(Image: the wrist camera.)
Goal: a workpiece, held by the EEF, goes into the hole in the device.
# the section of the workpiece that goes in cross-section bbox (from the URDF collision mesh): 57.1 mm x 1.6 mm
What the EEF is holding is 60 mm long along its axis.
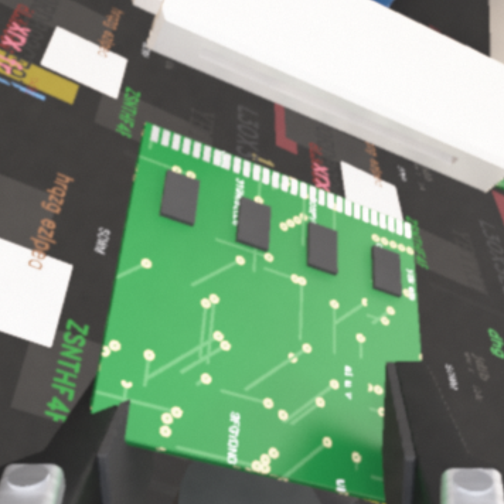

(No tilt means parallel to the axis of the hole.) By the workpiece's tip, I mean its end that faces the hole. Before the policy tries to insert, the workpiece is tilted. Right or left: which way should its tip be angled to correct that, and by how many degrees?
Right, 6.4 degrees

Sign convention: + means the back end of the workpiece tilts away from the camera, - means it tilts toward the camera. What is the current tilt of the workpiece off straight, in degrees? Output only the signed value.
-7.5

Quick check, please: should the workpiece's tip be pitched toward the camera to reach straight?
Yes

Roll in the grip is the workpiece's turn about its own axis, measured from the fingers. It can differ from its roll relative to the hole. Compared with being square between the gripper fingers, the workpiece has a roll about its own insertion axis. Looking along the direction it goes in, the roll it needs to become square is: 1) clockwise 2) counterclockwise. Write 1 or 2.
2

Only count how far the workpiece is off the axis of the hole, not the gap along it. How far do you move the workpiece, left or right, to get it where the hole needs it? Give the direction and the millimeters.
7.1 mm right

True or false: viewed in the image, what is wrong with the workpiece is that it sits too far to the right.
False

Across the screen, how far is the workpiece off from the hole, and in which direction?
7.1 mm to the left

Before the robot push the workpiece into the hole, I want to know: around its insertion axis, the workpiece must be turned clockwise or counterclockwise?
Counterclockwise

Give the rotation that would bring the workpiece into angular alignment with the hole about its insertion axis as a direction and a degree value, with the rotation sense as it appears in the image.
anticlockwise 3.0 deg

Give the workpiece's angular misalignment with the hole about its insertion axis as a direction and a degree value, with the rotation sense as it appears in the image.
clockwise 3.0 deg
